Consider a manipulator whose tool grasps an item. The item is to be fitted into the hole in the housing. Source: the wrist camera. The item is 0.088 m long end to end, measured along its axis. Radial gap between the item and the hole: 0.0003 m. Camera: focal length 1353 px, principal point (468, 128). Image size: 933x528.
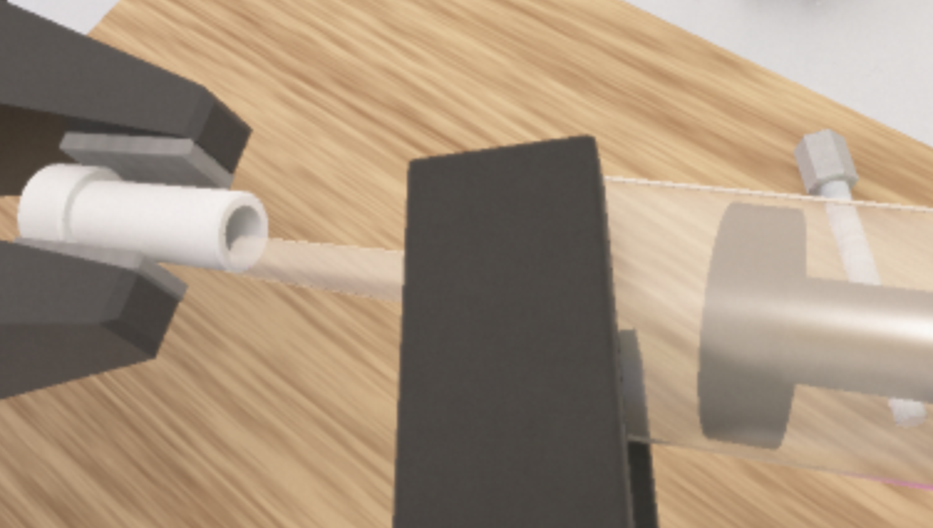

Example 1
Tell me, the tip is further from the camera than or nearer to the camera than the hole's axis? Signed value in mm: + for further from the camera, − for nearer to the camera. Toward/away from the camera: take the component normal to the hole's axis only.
-2.0
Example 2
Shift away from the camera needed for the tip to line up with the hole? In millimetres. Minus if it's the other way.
+2.0
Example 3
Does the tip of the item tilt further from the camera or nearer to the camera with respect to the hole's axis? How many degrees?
13 degrees nearer
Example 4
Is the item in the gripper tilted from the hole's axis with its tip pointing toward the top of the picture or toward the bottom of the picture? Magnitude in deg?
1 degree up
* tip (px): (239, 255)
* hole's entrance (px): (243, 232)
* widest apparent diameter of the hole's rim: 54 px
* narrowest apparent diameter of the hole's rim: 36 px
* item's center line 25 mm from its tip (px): (464, 285)
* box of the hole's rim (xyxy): [225, 205, 262, 259]
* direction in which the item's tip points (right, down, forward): [-0.93, -0.08, 0.35]
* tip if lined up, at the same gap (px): (255, 233)
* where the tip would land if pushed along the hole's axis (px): (228, 254)
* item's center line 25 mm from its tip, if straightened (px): (439, 279)
